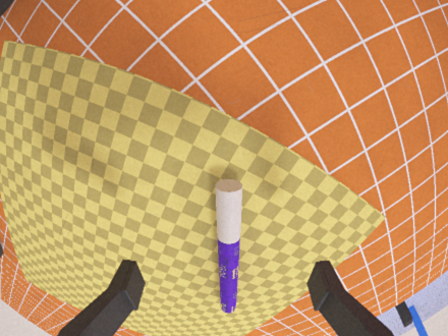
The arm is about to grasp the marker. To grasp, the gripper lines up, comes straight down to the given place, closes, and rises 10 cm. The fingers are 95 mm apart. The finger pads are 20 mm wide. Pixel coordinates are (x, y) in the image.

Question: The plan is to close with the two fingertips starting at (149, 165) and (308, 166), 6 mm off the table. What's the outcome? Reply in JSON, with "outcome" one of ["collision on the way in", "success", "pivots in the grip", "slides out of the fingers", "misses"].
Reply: {"outcome": "misses"}
